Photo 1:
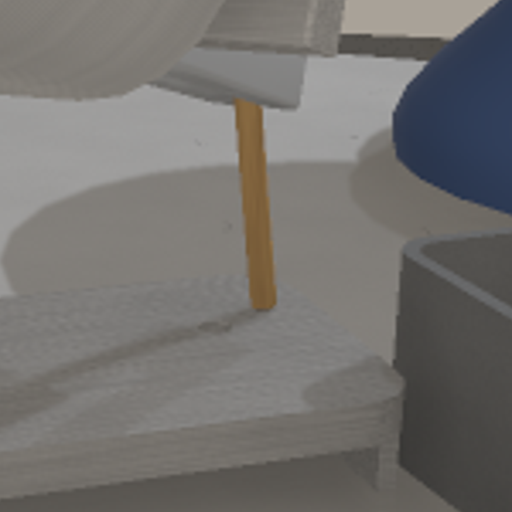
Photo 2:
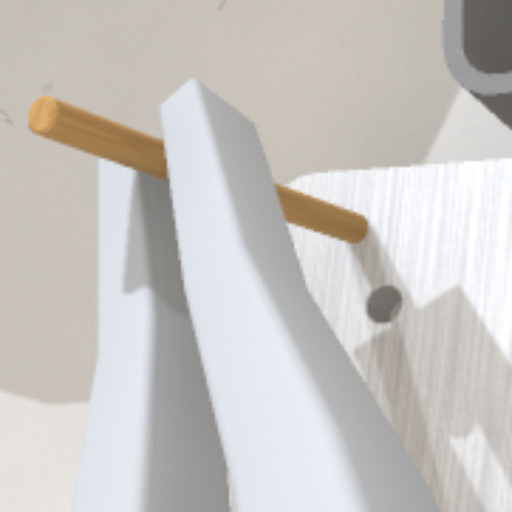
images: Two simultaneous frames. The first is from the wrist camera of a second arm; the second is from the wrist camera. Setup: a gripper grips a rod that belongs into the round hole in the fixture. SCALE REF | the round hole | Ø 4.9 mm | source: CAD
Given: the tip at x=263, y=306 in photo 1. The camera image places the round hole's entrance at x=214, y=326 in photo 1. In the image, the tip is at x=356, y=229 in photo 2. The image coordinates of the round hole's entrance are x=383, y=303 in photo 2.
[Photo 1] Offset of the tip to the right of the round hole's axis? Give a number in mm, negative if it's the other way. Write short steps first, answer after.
Tip at x=263, y=306, round hole at x=214, y=326
Gap along the axis ≈ 0.3 mm
Pushed straight in, it lands at x=263, y=308
Its miss has a component of 48.0 px to the right
Scale that way ≈ 6.65 px/mm
Offset = 48.0 / 6.65 = 7.2 mm
Answer: 7.2
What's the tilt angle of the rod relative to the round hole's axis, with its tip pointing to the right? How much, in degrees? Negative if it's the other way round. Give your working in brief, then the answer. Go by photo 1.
Tip at x=263, y=306
30 mm back along its center line: x=249, y=117
If it were straight, that would be at x=273, y=117
The difference has a component of 24.4 px to the left
At about 6.8 px/mm, that's 24.4 / 6.8 = 3.6 mm
Its back end leans asin(3.6 / 30) = 7° that way, so its tip points to the right
Answer: 7
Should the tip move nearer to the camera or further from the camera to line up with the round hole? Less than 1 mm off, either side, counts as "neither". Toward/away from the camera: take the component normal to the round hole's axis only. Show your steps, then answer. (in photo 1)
Photo 1: tip at x=263, y=306, round hole at x=214, y=326
Photo 2: tip at x=356, y=229, round hole at x=383, y=303
Let g be the gap along the axis, d the offset away from photo 1's camera, and s the offset to the right in photo 1
s ≈ 7.2 mm
In photo 1 it looks 3.4 mm out along the axis: 0.93 g + 0.36 d = 3.4
In photo 2 it looks 7.9 mm out along the axis: 0.51 g + 0.86 d + 0.04 s = 7.9
Solving: g = 0.3 mm, d = 8.7 mm
Answer: Nearer
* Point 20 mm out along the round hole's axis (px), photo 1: x=220, y=198
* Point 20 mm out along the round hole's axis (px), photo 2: x=306, y=261
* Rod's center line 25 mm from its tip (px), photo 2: x=245, y=190
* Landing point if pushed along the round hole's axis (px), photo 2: x=357, y=230
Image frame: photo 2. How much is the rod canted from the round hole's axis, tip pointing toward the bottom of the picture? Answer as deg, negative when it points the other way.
-7
